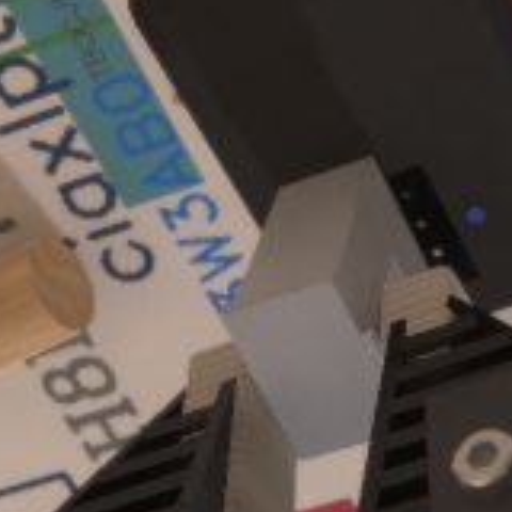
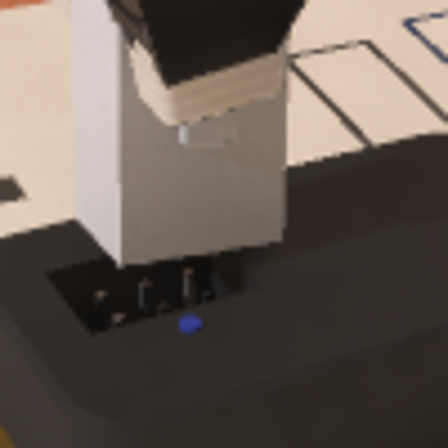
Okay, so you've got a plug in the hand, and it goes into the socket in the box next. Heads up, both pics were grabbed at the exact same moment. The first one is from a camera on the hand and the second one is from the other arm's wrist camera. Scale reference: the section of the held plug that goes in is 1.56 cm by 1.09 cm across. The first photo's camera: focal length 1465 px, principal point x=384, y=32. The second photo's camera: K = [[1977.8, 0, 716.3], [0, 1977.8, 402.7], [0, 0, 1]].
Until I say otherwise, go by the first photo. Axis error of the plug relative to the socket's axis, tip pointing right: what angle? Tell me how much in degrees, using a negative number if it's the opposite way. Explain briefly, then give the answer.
Tip at x=357, y=231
20 mm back along its center line: x=325, y=341
If it were straight, that would be at x=347, y=355
The difference has a component of 22.9 px left
At about 10.61 px/mm, that's 22.9 / 10.61 = 2.2 mm
Its rear end leans asin(2.2 / 20) = 6° that way, so its tip points right
Answer: 6

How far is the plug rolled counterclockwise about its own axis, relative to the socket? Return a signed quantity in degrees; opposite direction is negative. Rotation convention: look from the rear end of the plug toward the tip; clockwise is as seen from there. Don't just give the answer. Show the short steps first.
Across its tip, its midline runs from x=312, y=246 to x=403, y=216
Matched to the socket, that would run from x=312, y=246 to x=403, y=216
So it's rolled about 0°
Answer: 0

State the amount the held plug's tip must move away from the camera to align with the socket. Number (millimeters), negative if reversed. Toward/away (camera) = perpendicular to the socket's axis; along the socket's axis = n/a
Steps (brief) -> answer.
The first photo: tip at x=357, y=231, socket at x=403, y=238
The second photo: tip at x=179, y=231, socket at x=152, y=280
Let g be the gap along the axis, d the offset away from the first photo's camera, and s the offset to the right in the first photo
s ≈ -5.0 mm
In the first photo it looks -0.6 mm out along the axis: 0.58 g + 0.81 d + 0.02 s = -0.6
In the second photo it looks 4.3 mm out along the axis: 0.84 g + 0.08 d - 0.53 s = 4.3
Solving: g = 2.2 mm, d = -2.2 mm
Answer: 2.2

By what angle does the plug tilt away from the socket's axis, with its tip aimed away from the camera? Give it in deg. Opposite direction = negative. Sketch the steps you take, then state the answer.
Tip at x=357, y=231
20 mm back along its center line: x=325, y=341
If it were straight, that would be at x=347, y=355
The difference has a component of 11.4 px toward the camera
At about 8.32 px/mm, that's 11.4 / 8.32 = 1.4 mm
Its rear end leans asin(1.4 / 20) = 4° that way, so its tip points away from the camera
Answer: 4
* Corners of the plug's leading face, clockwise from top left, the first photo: x=280, y=186, x=373, y=154, x=433, y=275, x=342, y=304
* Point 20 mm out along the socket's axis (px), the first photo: x=399, y=361
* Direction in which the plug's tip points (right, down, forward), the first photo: [0.14, -0.39, 0.91]
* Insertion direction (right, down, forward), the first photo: [0.03, -0.46, 0.88]
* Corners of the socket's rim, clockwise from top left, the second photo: x=43, y=272, x=209, y=230, x=261, y=288, x=90, y=335
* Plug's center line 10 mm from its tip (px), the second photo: x=180, y=131
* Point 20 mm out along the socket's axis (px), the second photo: x=133, y=83
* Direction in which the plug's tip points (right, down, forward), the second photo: [-0.14, 0.86, 0.49]
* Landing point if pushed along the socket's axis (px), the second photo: x=181, y=251
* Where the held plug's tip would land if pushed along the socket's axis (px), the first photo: x=358, y=219

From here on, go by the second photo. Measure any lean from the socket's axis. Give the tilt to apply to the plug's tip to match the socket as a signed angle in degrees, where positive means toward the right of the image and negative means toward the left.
+5°

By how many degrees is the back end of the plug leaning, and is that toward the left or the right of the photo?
5°, toward the right.
